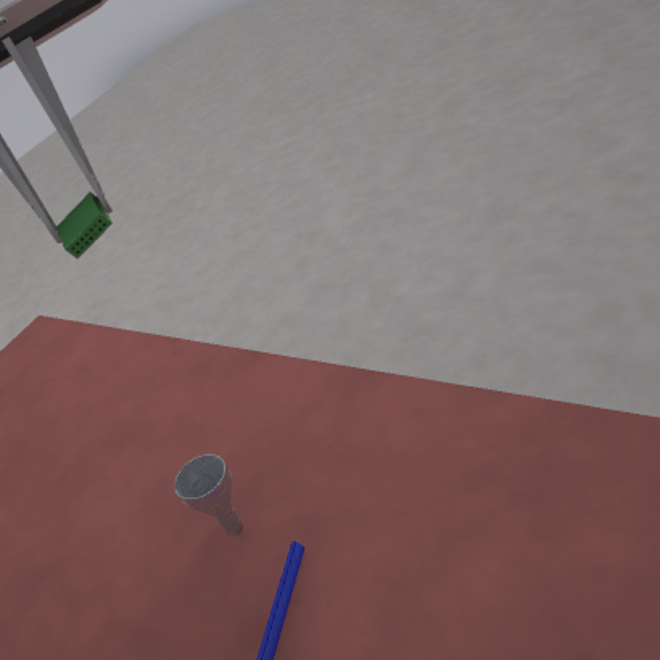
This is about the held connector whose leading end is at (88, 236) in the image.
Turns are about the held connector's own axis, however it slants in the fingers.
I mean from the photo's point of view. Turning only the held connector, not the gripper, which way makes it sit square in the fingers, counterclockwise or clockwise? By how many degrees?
Clockwise, 16.8 degrees
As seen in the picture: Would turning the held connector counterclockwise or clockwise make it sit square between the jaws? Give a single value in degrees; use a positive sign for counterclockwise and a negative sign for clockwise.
-16.8
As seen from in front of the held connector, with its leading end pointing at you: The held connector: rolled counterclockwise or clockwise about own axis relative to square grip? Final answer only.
Counterclockwise
